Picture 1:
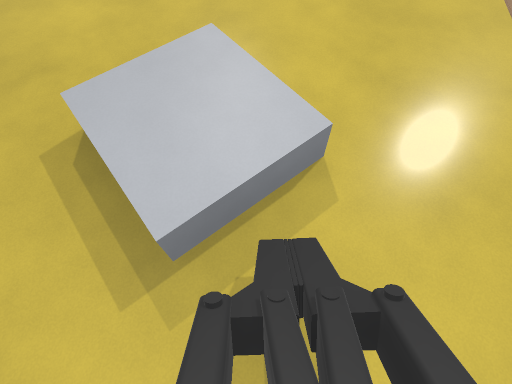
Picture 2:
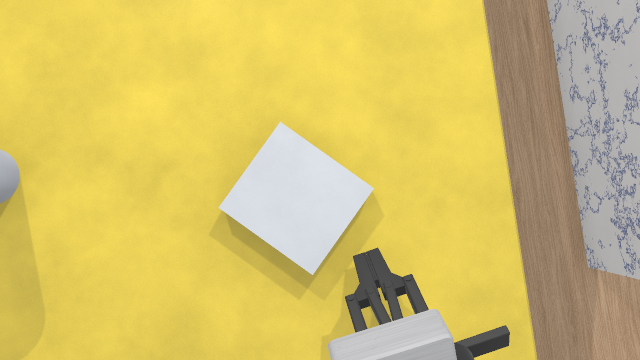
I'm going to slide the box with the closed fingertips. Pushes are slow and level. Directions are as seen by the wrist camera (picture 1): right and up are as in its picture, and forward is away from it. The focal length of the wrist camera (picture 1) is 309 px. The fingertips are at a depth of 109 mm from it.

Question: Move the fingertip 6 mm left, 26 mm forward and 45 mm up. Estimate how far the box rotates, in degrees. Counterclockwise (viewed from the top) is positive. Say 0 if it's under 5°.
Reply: 21

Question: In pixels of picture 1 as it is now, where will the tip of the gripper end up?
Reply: (268, 137)

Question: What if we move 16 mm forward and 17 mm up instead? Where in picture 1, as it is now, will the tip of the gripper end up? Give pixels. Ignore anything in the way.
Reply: (283, 204)

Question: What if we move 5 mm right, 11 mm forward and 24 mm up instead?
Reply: (298, 186)

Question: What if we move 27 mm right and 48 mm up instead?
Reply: (365, 116)
